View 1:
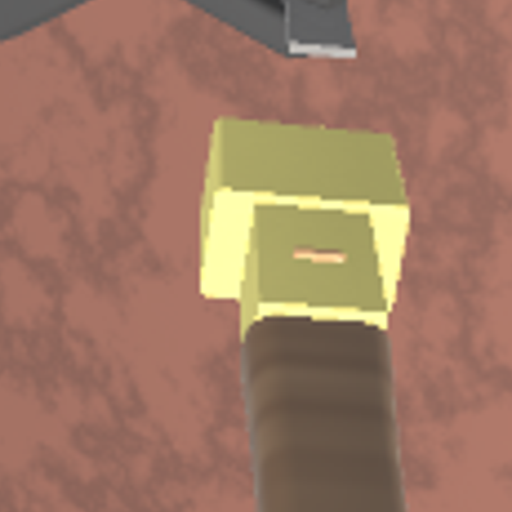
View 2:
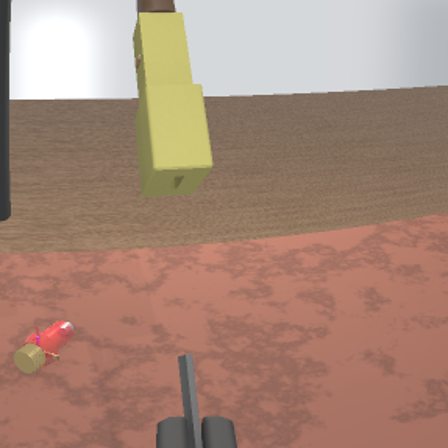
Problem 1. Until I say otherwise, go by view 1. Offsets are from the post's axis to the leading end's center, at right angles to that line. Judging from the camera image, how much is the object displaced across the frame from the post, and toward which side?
4 mm toward the left
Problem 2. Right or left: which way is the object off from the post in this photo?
It's off to the left.
